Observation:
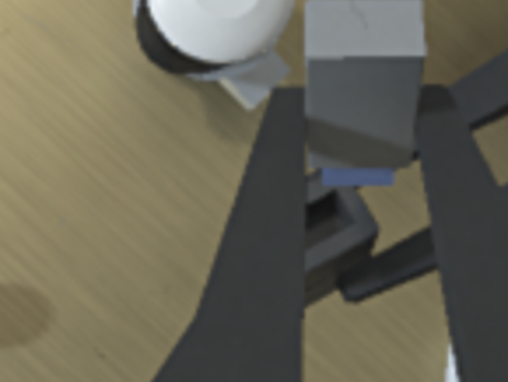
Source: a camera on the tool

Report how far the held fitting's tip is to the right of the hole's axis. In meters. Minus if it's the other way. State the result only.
0.004

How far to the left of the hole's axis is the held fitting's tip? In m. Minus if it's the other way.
-0.004

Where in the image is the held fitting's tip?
[357, 166]

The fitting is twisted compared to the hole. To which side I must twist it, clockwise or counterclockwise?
Counterclockwise

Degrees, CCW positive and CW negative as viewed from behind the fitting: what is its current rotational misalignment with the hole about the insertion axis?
-30°

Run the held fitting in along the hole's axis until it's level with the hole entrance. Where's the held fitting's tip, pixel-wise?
[344, 219]

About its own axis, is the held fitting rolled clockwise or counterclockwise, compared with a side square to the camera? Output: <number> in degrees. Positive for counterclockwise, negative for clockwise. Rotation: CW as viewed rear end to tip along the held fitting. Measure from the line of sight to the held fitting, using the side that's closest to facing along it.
4

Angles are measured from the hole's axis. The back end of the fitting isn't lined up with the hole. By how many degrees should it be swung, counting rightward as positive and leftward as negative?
+5°

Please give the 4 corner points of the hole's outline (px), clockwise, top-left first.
[280, 218], [336, 188], [356, 223], [300, 254]

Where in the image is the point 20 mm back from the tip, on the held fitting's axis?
[361, 96]

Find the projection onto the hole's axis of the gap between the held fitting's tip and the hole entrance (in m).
0.022 m

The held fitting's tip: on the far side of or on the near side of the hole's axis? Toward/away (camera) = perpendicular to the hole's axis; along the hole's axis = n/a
Far side

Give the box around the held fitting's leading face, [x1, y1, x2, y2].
[324, 148, 391, 185]

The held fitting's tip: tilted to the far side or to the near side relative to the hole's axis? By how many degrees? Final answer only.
Near side, 4°
